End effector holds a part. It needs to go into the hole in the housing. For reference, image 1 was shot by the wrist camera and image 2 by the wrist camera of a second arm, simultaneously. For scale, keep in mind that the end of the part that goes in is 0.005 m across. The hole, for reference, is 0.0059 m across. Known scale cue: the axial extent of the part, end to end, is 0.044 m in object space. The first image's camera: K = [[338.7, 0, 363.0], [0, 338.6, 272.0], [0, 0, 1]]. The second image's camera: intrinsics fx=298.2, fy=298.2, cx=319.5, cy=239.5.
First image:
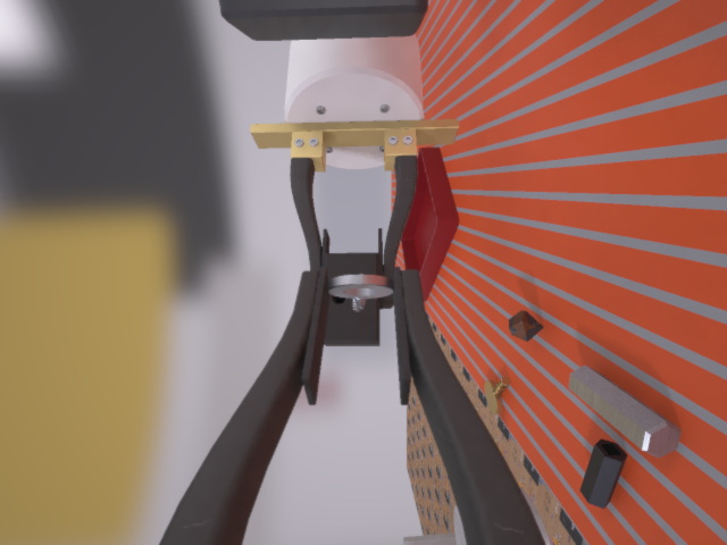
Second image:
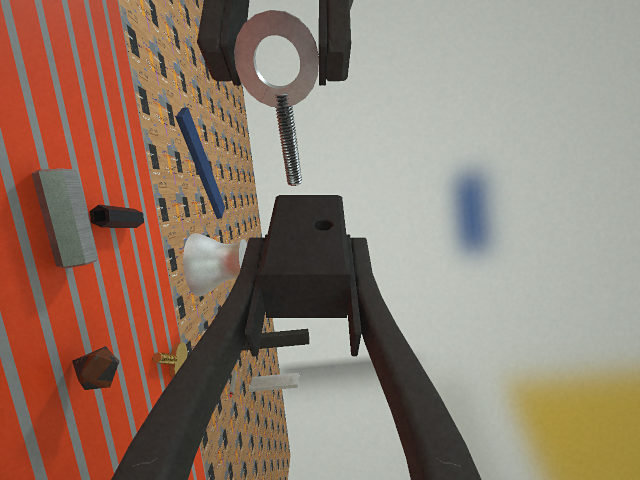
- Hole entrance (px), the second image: x=323, y=224
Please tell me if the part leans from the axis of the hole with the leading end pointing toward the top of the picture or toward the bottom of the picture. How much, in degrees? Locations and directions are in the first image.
0°
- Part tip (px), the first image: x=358, y=306
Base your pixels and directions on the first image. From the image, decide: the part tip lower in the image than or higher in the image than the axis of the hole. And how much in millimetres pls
Lower, 6 mm
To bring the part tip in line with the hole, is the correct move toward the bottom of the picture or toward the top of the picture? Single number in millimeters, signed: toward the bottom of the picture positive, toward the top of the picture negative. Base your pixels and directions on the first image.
-6
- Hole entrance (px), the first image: x=339, y=297
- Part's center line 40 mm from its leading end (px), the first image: x=361, y=283
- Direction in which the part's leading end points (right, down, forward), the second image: [0.07, 0.77, 0.63]
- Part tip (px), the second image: x=294, y=182
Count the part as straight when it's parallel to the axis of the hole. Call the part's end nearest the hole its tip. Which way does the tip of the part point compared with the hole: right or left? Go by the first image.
Left
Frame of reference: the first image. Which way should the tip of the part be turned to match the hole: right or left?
Right
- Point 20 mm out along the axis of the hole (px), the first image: x=334, y=287
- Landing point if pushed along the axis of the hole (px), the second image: x=296, y=214
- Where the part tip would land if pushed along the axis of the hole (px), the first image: x=359, y=310
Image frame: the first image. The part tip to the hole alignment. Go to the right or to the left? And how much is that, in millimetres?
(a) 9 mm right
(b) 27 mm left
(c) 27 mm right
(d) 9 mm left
d
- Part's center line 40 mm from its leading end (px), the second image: x=273, y=32
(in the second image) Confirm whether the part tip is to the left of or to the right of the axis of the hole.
Left
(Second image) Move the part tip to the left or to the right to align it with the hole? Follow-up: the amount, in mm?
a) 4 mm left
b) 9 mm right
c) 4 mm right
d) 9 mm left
b
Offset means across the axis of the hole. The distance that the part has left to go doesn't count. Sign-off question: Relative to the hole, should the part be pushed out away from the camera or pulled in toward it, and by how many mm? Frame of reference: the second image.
In toward the camera, 7 mm
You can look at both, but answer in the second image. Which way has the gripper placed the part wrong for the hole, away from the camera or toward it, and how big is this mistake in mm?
Away from the camera, 7 mm.
